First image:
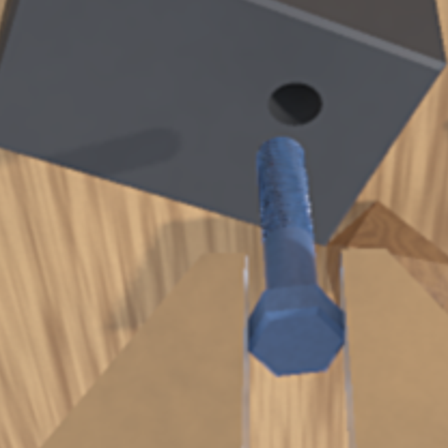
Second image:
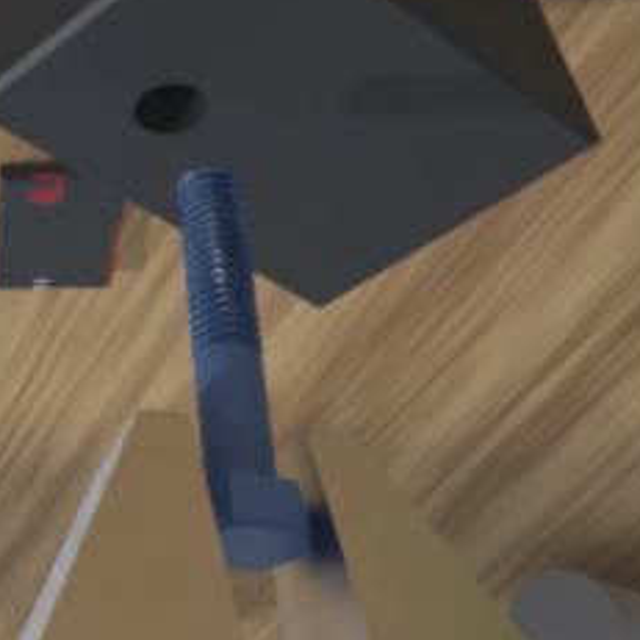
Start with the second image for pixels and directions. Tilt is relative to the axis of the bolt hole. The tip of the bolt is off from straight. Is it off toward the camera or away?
toward
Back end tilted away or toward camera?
away
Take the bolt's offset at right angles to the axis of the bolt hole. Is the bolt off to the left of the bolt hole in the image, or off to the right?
It's off to the right.
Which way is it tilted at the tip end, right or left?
right
